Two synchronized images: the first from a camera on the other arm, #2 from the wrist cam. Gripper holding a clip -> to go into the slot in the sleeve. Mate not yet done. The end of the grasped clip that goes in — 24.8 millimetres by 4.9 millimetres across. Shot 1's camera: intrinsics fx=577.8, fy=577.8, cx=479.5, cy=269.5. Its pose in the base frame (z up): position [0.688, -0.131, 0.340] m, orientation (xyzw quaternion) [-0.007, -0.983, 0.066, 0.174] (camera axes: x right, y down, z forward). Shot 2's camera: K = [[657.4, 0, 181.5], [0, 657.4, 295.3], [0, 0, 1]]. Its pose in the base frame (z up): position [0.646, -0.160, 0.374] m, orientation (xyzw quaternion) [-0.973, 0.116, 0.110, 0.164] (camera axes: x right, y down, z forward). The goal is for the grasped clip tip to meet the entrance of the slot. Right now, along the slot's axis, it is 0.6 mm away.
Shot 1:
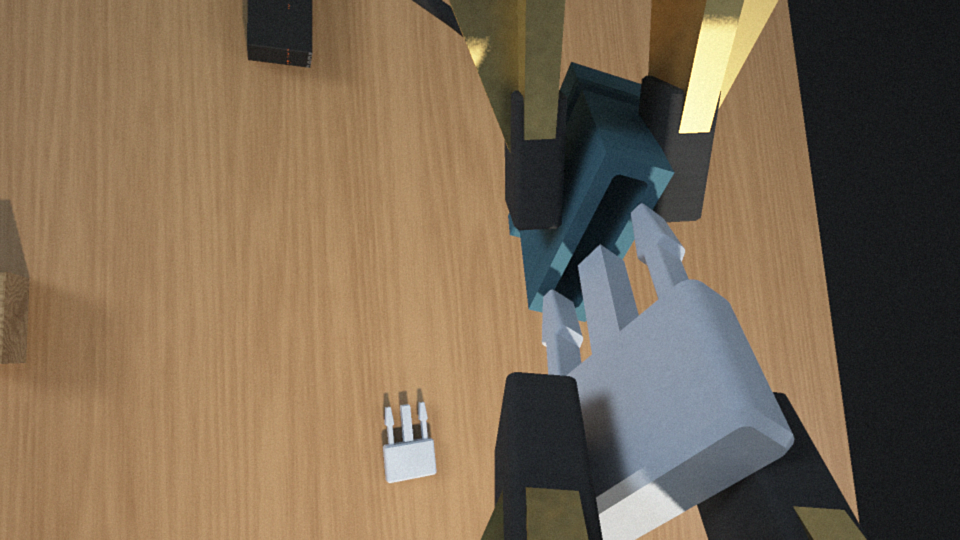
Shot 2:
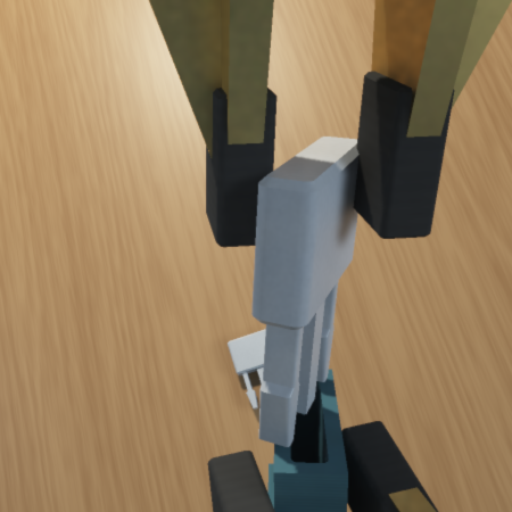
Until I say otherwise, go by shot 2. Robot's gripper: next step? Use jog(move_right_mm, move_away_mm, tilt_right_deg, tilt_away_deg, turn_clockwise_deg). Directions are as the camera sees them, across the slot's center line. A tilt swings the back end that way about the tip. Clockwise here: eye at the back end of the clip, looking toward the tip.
jog(1.7, -1.8, -4, 2, -19)
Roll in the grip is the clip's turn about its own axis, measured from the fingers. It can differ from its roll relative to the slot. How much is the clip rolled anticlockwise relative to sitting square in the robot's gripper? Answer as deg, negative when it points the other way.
-31
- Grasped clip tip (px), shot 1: (600, 261)
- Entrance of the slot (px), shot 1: (594, 247)
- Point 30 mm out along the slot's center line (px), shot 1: (639, 409)
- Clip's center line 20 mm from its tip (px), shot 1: (620, 352)
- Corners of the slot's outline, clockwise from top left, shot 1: (615, 173), (650, 182), (577, 309), (547, 302)
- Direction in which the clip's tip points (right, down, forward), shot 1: [0.05, -0.59, 0.81]
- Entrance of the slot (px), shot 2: (306, 414)
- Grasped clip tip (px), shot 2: (295, 405)
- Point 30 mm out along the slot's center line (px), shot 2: (307, 237)
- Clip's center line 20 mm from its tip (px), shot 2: (305, 294)
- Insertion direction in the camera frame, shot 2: [0.07, 0.92, 0.38]
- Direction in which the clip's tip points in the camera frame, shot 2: [0.00, 0.90, 0.43]
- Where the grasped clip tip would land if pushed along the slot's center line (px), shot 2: (295, 408)
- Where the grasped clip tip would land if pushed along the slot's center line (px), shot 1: (599, 258)
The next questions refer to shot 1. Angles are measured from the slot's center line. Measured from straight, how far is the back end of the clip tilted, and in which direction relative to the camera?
4°, toward the camera
